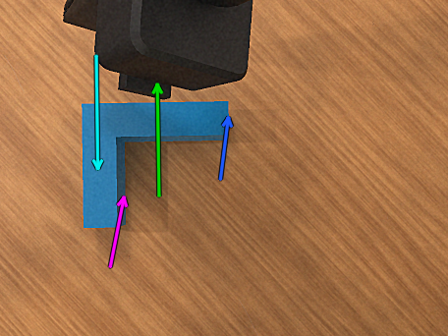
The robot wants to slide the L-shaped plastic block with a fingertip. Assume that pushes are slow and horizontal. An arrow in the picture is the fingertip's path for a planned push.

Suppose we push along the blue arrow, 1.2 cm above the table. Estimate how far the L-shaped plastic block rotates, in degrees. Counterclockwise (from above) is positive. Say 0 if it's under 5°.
14
